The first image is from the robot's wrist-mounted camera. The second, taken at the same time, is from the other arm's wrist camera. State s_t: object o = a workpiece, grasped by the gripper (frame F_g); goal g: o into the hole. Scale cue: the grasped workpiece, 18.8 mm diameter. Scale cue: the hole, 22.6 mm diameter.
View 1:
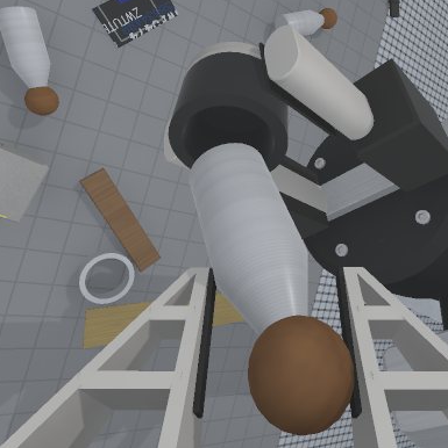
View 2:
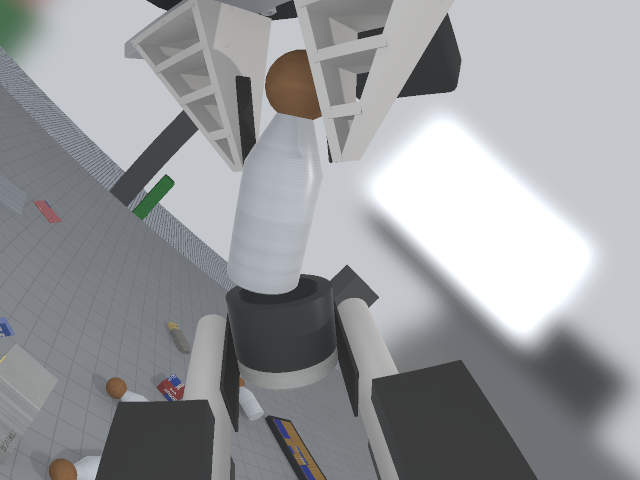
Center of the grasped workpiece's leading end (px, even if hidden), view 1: (227, 172)
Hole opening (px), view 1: (228, 142)
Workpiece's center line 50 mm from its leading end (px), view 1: (304, 381)
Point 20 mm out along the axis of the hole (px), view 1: (219, 207)
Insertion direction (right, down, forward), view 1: [0.02, -0.73, 0.68]
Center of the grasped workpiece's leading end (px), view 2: (262, 276)
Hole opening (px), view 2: (278, 289)
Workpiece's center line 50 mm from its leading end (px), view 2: (303, 78)
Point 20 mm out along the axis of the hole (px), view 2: (269, 216)
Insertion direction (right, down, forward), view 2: [0.09, 0.98, 0.19]
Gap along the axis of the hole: 5.1 mm
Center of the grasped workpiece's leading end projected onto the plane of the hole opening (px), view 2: (265, 295)
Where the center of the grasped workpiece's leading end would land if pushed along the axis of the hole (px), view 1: (229, 157)

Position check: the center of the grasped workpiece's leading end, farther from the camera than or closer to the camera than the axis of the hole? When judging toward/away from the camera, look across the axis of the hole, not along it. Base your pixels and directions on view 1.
Farther

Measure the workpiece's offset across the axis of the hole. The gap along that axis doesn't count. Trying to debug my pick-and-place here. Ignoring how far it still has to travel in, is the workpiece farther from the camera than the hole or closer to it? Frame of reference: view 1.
Farther

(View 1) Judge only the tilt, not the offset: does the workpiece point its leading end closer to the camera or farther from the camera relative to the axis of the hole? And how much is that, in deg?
Farther, 7°

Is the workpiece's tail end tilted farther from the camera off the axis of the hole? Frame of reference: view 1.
No

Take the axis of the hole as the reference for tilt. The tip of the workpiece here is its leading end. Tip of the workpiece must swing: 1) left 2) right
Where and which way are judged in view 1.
2
